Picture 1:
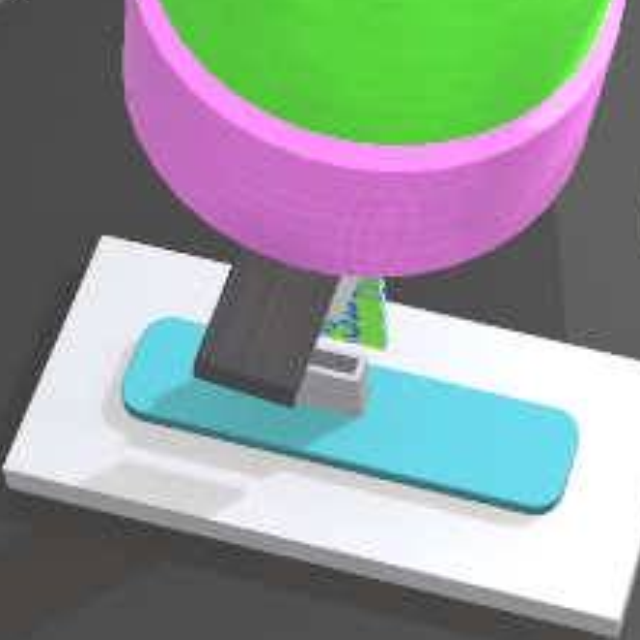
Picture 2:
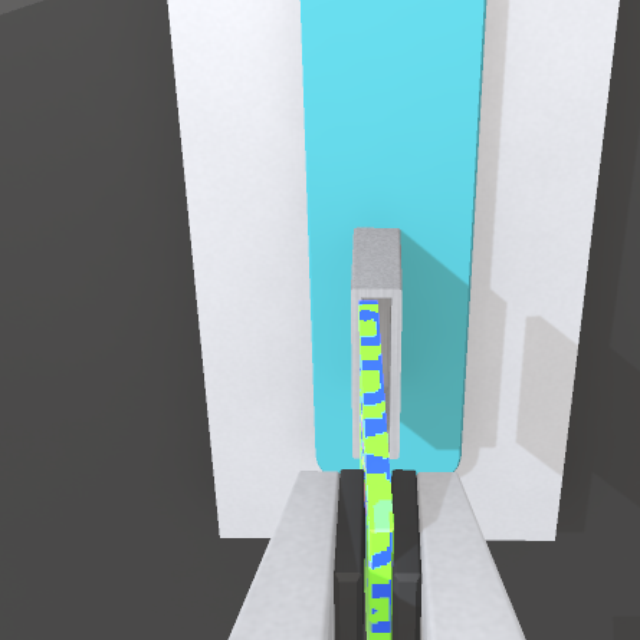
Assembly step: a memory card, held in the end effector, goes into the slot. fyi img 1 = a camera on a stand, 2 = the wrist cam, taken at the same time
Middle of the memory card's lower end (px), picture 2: [368, 382]
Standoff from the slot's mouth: 8.8 mm
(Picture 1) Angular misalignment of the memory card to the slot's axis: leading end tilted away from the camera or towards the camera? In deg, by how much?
Away, 3°
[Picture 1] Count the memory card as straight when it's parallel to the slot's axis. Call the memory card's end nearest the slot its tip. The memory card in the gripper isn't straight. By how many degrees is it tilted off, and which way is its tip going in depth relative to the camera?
3°, tip away from the camera
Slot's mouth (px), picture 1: [292, 351]
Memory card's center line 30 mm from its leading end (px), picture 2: [379, 606]
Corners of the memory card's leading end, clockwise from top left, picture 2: [358, 299], [377, 299], [376, 457], [359, 458]
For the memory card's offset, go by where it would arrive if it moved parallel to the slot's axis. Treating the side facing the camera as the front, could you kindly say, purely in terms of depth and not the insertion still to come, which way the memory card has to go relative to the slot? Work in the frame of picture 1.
Toward the back
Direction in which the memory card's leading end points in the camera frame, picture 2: [-0.04, -0.45, 0.89]
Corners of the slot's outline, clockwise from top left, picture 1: [232, 328], [359, 358], [353, 375], [226, 344]
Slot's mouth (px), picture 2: [376, 378]
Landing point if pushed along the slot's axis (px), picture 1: [329, 356]
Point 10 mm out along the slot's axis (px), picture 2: [375, 434]
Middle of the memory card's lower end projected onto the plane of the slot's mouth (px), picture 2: [369, 334]
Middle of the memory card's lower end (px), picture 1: [326, 332]
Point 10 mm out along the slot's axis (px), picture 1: [289, 324]
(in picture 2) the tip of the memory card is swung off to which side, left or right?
left
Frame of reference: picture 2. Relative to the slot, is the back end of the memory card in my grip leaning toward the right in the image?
Yes
